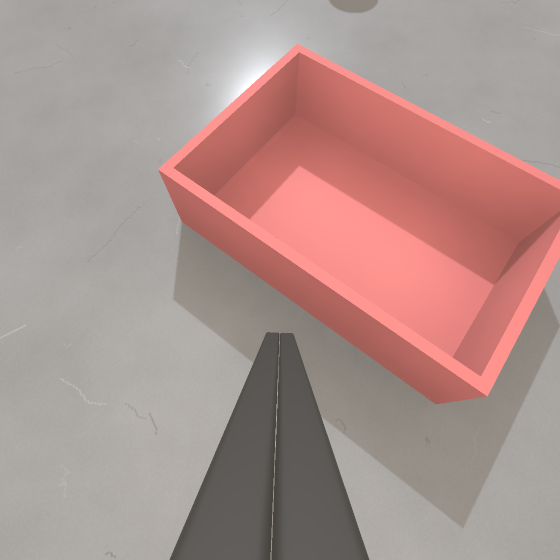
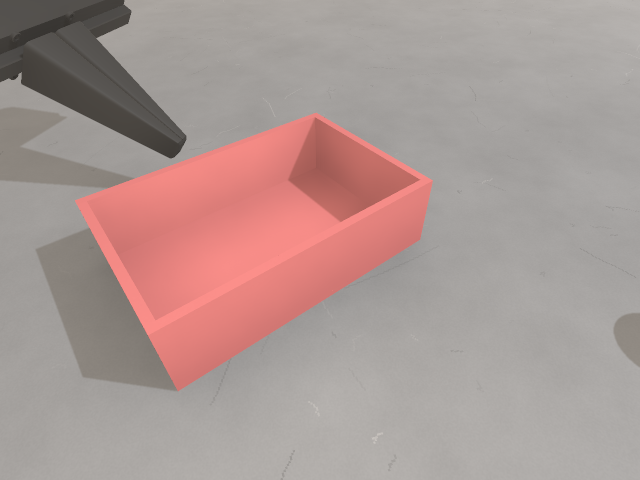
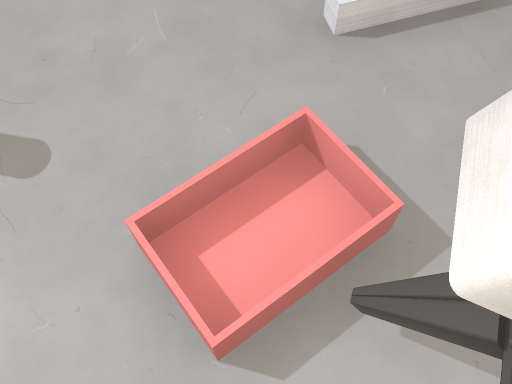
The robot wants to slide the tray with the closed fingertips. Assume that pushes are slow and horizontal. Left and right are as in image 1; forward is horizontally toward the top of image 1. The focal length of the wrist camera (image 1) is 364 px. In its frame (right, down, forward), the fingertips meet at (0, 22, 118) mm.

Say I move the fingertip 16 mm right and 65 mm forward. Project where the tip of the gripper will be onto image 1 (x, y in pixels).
(320, 181)

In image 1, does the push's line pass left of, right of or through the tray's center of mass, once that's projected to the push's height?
Left of it

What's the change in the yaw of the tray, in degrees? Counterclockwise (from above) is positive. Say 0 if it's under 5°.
-21

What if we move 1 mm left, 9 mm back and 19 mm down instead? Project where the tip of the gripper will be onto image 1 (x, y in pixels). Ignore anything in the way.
(275, 381)

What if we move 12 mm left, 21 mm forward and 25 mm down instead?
(250, 307)
